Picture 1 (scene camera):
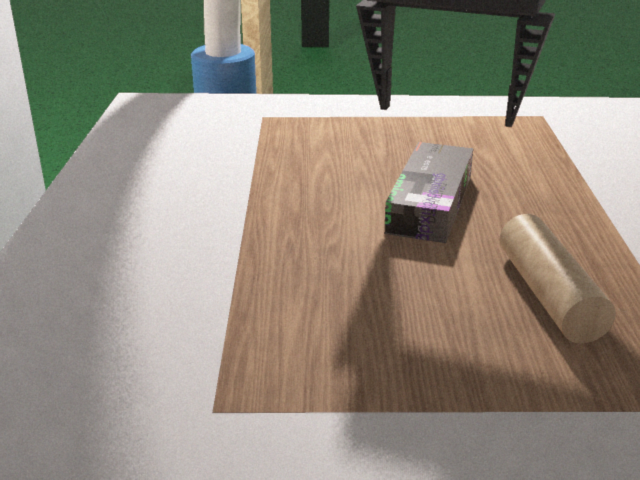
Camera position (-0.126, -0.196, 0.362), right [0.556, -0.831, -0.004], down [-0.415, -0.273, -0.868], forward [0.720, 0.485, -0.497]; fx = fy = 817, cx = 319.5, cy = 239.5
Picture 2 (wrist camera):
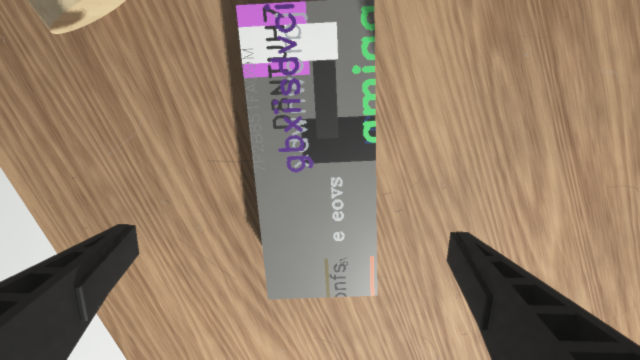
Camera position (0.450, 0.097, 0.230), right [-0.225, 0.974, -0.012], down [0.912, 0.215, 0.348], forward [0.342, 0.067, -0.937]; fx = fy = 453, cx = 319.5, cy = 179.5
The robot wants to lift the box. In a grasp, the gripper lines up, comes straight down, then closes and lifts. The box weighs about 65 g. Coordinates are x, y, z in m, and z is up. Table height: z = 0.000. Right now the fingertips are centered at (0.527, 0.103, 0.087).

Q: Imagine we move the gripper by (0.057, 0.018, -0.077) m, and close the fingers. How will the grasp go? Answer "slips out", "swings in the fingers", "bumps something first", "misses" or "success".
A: success

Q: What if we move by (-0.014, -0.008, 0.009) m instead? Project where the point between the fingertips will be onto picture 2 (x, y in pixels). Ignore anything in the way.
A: (276, 213)

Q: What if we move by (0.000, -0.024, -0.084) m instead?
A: (258, 156)
